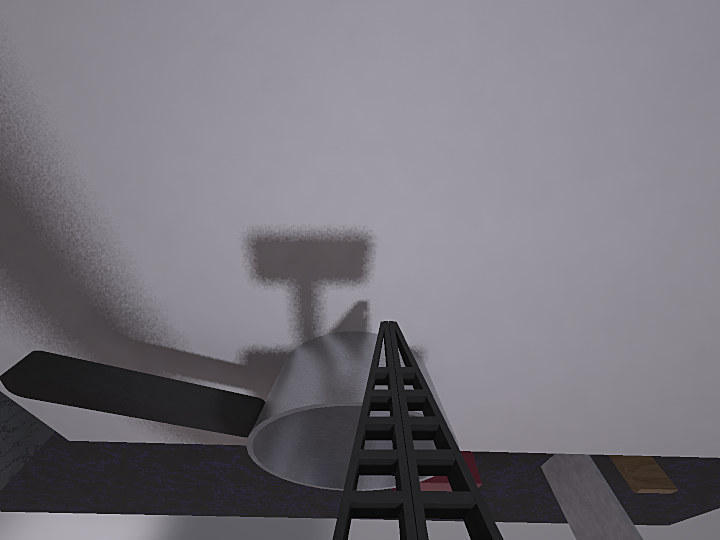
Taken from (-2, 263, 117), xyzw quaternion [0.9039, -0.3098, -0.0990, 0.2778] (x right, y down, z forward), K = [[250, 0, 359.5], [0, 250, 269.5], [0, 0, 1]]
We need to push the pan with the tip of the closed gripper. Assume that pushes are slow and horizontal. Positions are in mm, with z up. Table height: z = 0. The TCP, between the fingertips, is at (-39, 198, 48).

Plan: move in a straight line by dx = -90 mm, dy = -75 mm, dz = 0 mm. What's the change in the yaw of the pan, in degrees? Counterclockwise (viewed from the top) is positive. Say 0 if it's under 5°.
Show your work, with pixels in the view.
The push goes from (388, 325) to (339, 448).
In the view, it goes mostly down.
The center of mass is at (343, 402). Projected to the push's height, it's at (340, 446).
The push's line passes through the center of mass.
Pushing down, through the center of mass, slides it with almost no turn.
Answer: 0
